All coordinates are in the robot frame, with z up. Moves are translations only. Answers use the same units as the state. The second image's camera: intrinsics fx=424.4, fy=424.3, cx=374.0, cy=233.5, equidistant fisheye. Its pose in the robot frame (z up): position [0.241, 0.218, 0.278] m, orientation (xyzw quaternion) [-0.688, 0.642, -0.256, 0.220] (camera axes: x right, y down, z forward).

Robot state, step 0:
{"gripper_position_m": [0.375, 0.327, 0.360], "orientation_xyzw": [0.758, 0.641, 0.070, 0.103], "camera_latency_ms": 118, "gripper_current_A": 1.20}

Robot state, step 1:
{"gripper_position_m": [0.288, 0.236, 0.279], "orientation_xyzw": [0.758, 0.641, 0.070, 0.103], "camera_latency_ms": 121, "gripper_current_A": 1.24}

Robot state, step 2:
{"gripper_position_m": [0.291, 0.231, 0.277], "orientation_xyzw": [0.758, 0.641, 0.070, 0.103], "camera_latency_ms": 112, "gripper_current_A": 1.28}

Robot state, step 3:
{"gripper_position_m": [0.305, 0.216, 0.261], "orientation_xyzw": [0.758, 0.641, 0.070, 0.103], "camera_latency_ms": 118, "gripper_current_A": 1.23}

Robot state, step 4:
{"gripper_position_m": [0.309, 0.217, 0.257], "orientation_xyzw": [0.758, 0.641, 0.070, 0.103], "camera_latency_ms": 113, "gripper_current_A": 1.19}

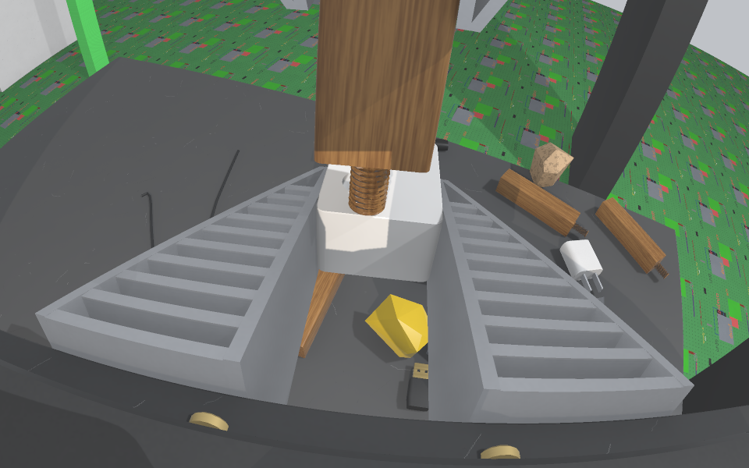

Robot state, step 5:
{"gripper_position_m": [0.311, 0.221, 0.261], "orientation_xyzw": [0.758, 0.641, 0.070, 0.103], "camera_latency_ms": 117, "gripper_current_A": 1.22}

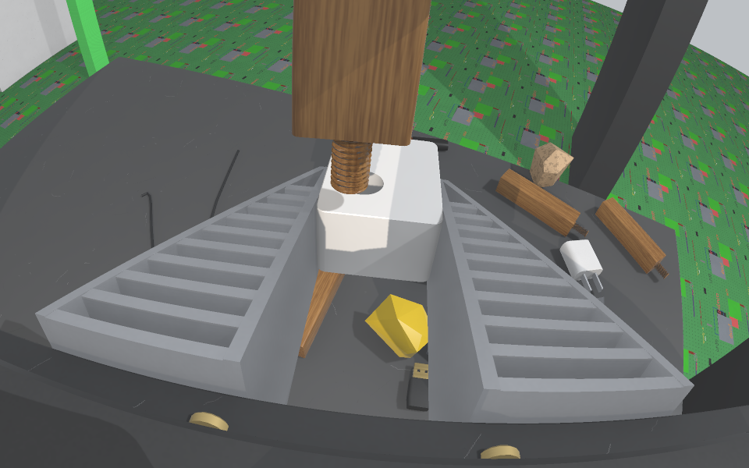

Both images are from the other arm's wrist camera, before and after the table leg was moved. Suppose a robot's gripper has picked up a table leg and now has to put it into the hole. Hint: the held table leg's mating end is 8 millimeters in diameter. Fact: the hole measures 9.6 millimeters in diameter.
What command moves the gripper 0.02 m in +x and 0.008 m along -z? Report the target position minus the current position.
[0.020, 0.000, -0.008]
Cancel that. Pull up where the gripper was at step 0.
[0.375, 0.327, 0.360]
